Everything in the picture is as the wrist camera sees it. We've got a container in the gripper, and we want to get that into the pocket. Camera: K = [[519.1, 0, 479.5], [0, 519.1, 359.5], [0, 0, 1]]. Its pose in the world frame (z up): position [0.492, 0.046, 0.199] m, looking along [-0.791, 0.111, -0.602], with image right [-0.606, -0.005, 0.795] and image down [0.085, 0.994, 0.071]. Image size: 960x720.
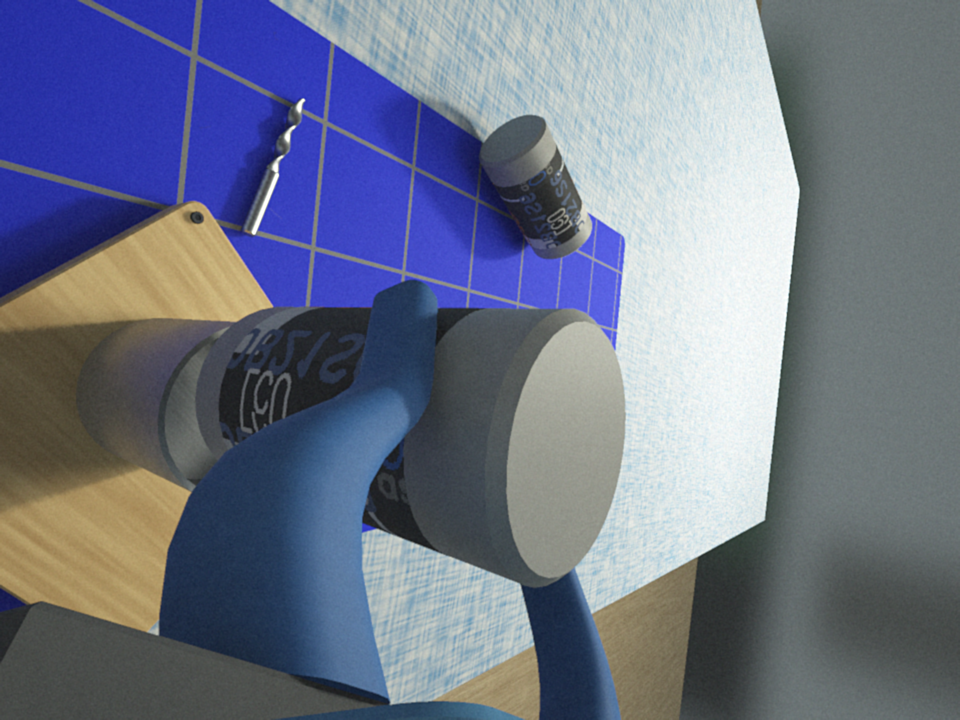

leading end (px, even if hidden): (281, 393)
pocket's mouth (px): (256, 413)
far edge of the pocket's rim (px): (324, 426)
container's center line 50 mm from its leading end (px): (425, 419)
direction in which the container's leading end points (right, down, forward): [-0.80, -0.07, 0.60]
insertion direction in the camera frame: [-0.80, -0.07, 0.60]
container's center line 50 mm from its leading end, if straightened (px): (425, 421)
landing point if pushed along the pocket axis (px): (259, 388)

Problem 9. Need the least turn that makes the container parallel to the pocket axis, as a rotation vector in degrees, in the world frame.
[0, 0, 0]

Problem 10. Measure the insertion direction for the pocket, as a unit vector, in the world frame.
[0.00, 0.00, -1.00]

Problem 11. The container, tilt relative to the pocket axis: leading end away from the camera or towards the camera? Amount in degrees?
0°

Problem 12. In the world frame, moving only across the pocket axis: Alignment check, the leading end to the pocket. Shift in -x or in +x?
+x

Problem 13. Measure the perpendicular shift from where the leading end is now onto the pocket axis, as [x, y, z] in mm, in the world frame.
[1.1, 6.4, 0.0]

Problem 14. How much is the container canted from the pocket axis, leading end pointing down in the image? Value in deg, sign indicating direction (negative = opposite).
0
